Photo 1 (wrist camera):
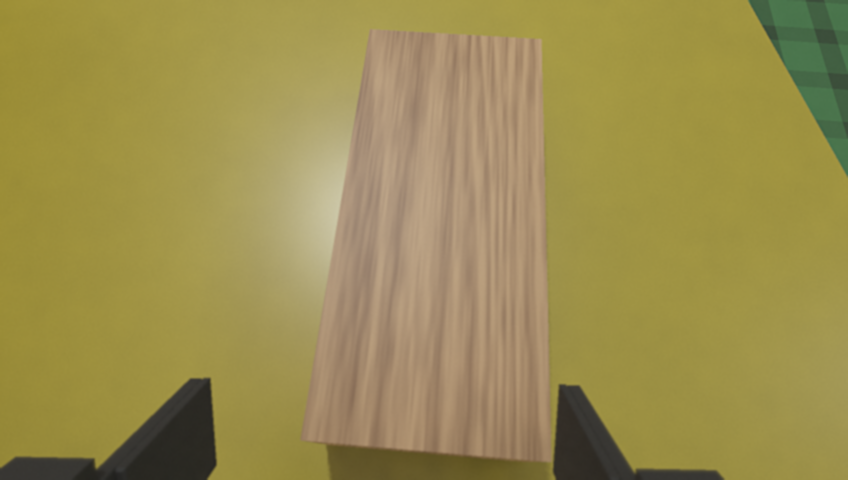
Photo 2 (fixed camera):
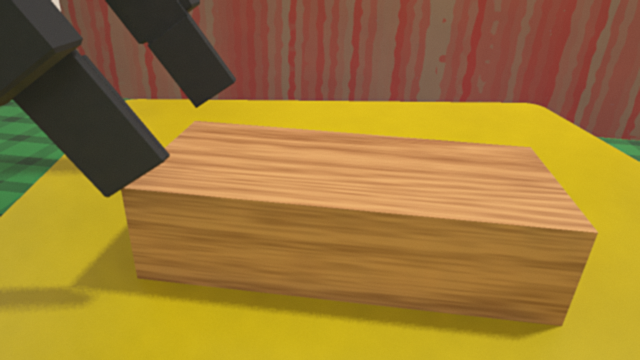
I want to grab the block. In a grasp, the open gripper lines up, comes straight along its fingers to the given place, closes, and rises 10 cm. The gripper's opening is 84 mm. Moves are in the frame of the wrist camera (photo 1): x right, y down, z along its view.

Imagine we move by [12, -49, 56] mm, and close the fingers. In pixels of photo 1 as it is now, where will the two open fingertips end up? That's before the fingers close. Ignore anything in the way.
[314, 227] and [546, 230]

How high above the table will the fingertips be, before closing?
10 mm

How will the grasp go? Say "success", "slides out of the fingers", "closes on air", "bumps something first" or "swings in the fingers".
success

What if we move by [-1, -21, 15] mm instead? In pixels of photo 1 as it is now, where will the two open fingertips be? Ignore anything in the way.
[234, 324] and [538, 329]
